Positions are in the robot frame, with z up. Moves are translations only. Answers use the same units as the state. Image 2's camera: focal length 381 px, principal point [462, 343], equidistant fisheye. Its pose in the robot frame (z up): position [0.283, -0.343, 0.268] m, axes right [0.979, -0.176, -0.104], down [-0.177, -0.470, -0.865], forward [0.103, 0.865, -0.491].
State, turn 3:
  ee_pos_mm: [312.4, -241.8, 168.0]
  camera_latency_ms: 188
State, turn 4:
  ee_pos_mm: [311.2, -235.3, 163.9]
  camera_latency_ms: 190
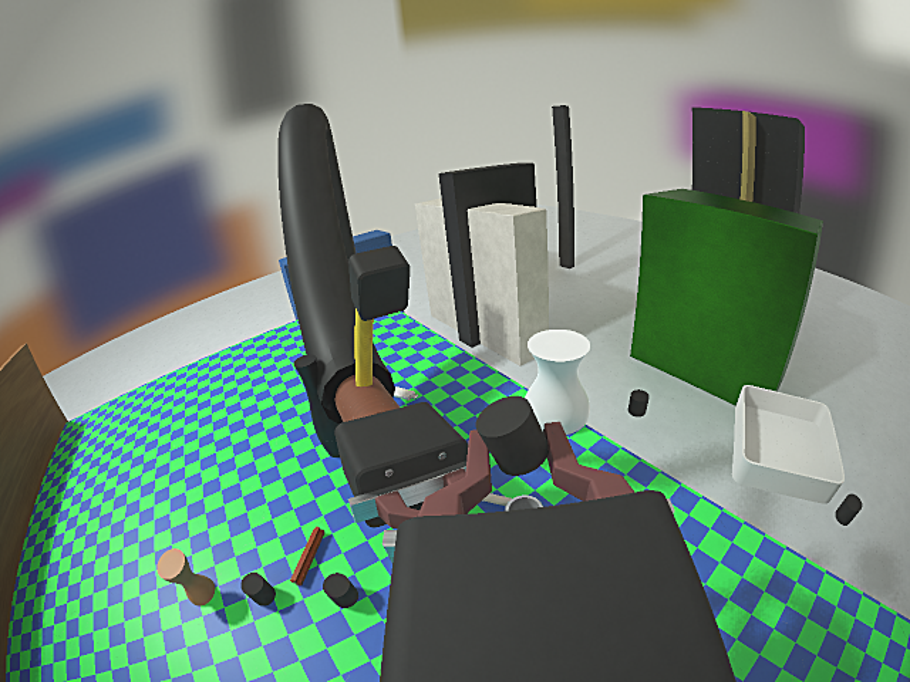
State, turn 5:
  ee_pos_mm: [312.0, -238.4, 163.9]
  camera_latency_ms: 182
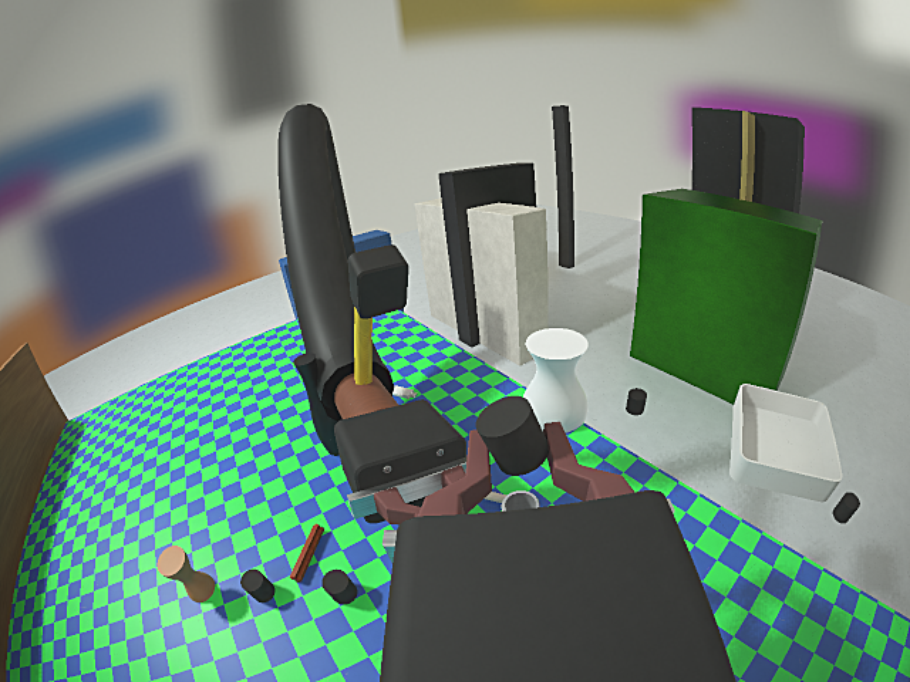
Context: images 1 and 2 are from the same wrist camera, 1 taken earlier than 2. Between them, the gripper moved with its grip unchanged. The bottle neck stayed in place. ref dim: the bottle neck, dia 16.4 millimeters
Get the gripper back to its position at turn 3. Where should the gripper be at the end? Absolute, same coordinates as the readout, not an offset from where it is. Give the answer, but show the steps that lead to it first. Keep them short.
Now at [312.0, -238.4, 163.9]
Move by [0.4, -3.4, 4.1]
x: 312.0 + 0.4 = 312.4
y: -238.4 - 3.4 = -241.8
z: 163.9 + 4.1 = 168.0
=> [312.4, -241.8, 168.0]

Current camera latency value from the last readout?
182 ms

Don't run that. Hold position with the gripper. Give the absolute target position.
[312.0, -238.4, 163.9]
